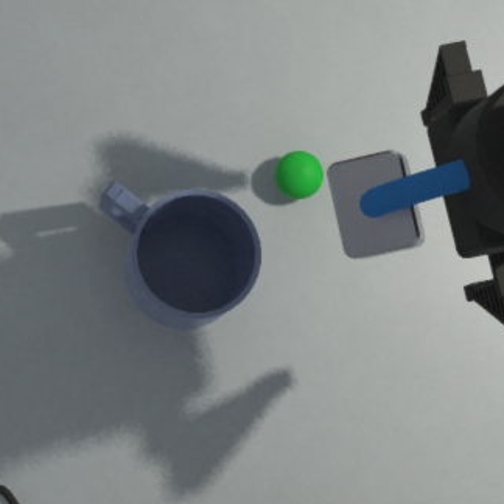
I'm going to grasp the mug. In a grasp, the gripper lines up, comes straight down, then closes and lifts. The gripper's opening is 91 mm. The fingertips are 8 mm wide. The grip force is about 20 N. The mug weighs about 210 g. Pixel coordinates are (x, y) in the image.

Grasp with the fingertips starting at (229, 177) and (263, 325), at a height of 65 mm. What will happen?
It slips out as the fingers close.
